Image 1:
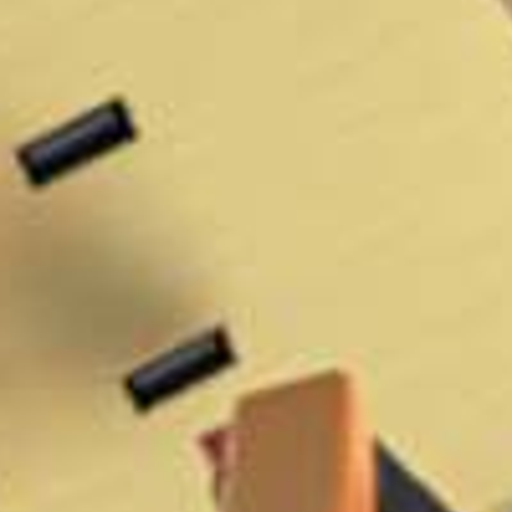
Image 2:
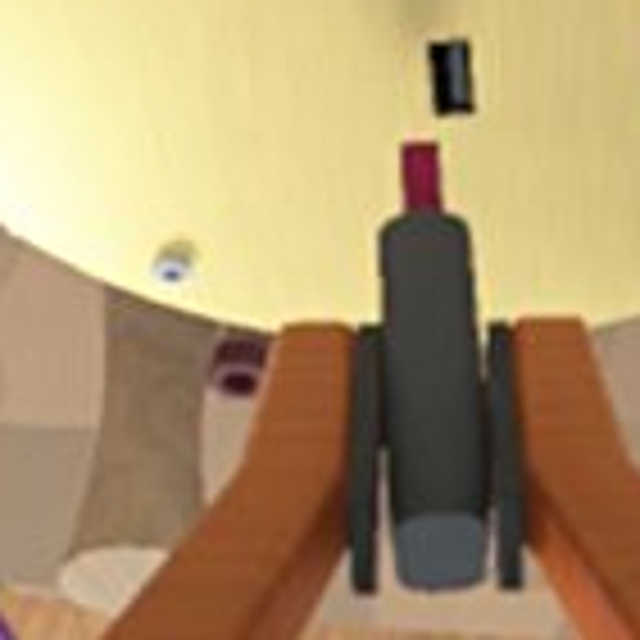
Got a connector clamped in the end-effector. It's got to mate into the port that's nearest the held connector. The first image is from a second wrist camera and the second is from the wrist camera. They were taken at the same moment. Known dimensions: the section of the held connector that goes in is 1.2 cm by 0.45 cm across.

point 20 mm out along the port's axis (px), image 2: (459, 209)

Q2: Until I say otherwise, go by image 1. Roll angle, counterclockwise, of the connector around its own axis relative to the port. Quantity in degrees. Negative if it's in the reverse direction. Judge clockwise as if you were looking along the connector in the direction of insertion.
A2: -3
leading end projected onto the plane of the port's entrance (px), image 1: (214, 391)
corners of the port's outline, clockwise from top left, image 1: (118, 377), (222, 323), (239, 362), (137, 417)
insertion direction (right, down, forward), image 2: [0.00, -0.74, 0.67]

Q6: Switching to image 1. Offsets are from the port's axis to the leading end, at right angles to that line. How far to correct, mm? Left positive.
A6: 3.9 mm

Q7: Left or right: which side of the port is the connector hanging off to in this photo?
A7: right
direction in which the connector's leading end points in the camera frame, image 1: [-0.30, -0.28, 0.91]
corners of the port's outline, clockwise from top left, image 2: (425, 41), (470, 37), (476, 114), (433, 117)
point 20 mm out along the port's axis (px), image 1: (242, 432)
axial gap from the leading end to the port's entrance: 12.8 mm
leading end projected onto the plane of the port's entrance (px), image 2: (417, 96)
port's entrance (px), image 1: (179, 370)
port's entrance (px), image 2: (451, 78)
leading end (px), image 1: (254, 431)
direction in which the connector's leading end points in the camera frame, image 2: [-0.02, -0.71, 0.70]

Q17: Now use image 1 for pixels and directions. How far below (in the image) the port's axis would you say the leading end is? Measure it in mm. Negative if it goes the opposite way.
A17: +2.9

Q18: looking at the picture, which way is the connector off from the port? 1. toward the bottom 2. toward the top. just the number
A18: 1
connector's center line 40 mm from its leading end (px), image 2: (437, 476)
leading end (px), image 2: (420, 178)
